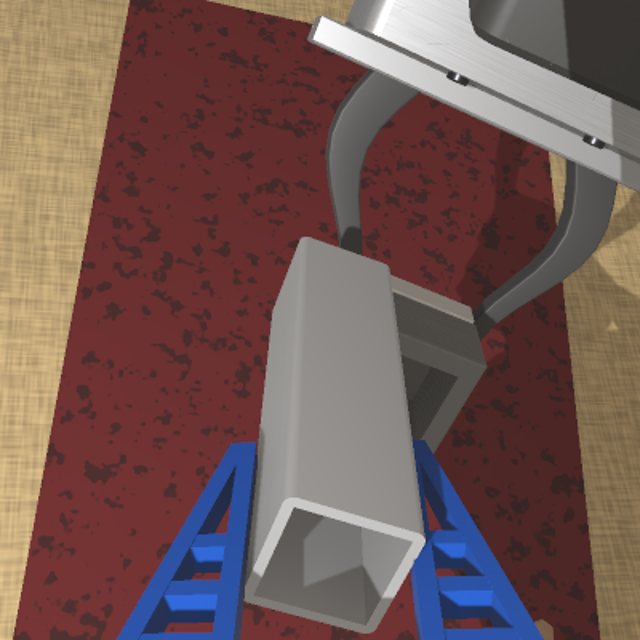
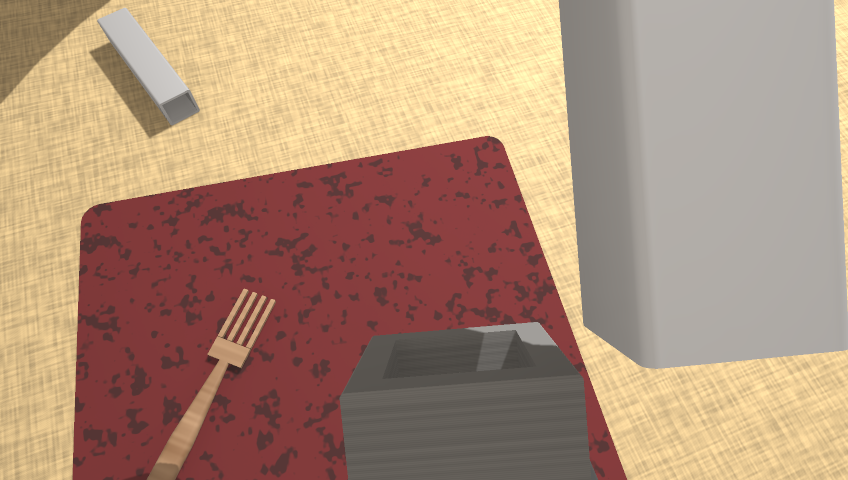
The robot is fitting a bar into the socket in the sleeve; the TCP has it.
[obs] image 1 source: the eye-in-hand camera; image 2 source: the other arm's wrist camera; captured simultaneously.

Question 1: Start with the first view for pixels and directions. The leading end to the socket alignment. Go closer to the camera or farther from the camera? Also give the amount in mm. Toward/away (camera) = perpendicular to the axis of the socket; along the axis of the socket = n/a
31.4 mm farther

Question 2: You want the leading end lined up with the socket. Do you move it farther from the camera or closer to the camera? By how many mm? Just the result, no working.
31.4 mm farther

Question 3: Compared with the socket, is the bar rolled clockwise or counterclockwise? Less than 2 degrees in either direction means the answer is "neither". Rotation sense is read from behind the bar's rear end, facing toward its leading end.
Counterclockwise

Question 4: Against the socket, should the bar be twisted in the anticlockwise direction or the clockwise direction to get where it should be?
clockwise

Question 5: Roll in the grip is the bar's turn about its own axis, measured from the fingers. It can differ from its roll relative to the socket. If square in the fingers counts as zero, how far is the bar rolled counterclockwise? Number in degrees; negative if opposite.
-22

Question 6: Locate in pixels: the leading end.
(330, 291)

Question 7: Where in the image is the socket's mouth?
(398, 396)

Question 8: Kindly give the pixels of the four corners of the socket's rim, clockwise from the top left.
(377, 345), (458, 377), (418, 444), (340, 415)

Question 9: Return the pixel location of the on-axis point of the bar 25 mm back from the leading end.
(330, 349)

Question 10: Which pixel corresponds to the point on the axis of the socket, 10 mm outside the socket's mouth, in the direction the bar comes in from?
(401, 420)

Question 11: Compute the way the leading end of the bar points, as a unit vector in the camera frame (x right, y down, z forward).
[0.00, -0.54, 0.84]

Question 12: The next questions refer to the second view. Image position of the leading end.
(696, 334)

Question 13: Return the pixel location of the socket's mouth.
(456, 351)

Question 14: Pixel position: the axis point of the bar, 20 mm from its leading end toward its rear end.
(685, 154)

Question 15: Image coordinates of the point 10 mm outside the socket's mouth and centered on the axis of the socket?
(451, 287)

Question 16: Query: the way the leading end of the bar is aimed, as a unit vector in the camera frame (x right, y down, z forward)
[0.09, 0.99, 0.06]

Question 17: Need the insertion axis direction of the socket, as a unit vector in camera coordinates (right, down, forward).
[0.09, 0.99, 0.06]

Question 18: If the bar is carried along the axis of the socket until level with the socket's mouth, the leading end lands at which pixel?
(699, 383)

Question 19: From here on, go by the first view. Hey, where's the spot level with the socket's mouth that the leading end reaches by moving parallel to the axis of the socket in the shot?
(330, 280)
